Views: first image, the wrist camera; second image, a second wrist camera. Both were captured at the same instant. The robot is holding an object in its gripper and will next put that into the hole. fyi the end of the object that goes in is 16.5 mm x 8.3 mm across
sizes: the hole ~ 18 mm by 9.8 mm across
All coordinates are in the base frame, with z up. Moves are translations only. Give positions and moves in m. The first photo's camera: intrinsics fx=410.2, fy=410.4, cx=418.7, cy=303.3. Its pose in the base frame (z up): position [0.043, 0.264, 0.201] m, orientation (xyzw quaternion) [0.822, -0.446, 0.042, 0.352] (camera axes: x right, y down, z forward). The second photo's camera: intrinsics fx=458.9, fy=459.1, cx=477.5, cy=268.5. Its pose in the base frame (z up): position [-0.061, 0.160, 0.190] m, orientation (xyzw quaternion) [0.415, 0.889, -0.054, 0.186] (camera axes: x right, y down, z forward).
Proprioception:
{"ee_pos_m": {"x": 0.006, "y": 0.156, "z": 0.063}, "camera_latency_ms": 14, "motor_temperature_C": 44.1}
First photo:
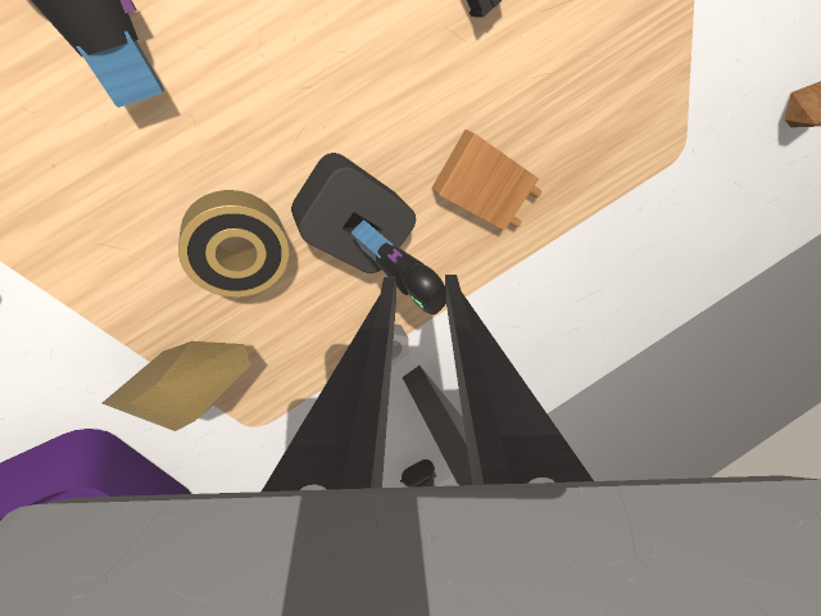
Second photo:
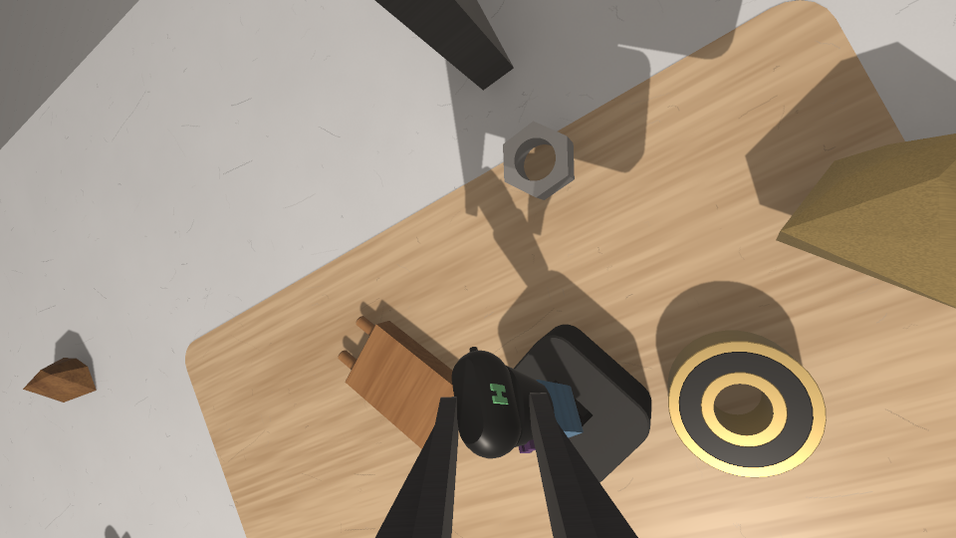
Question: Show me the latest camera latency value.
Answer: 14 ms

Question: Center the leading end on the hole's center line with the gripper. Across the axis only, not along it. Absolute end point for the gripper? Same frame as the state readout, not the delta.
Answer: {"x": 0.007, "y": 0.154, "z": 0.063}
